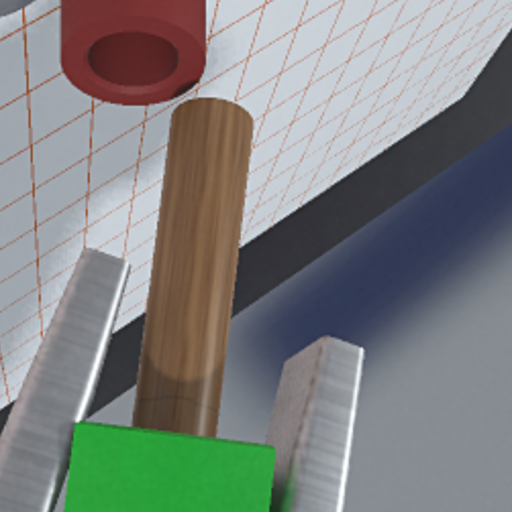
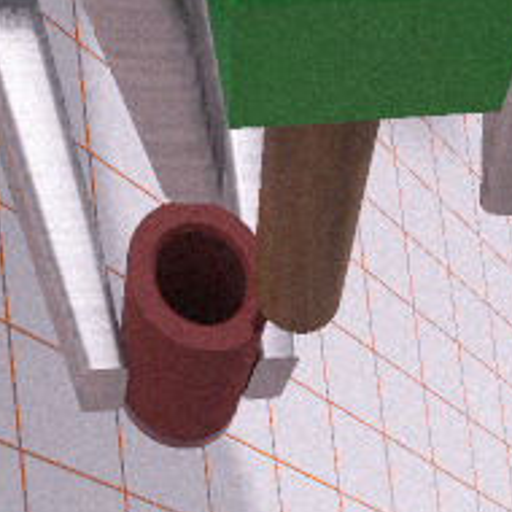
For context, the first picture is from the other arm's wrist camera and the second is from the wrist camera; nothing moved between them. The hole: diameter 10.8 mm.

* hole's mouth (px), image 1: [133, 64]
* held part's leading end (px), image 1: [212, 122]
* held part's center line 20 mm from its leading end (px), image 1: [192, 279]
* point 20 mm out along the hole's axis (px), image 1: [133, 230]
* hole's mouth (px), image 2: [202, 275]
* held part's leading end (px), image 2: [297, 288]
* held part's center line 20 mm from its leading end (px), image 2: [314, 169]
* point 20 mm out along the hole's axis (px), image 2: [227, 159]
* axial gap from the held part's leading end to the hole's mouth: 4.6 mm
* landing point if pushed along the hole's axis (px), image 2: [289, 309]
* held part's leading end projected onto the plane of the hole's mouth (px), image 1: [212, 86]

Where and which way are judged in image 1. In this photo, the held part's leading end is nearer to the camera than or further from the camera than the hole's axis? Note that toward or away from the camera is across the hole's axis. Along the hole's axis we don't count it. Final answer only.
further

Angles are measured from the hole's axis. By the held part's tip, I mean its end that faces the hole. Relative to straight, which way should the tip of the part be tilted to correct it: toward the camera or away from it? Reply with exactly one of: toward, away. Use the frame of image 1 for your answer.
toward

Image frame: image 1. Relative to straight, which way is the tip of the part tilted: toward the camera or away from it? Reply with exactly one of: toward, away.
away

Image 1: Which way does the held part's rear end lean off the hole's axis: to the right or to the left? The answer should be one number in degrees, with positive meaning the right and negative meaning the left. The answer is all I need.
-7

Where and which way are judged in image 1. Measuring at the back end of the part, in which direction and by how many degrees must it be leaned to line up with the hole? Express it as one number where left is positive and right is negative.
-7°

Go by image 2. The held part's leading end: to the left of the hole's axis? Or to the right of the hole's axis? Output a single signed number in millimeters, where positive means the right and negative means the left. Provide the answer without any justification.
10.6

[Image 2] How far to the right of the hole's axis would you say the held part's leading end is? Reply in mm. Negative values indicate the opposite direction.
10.6
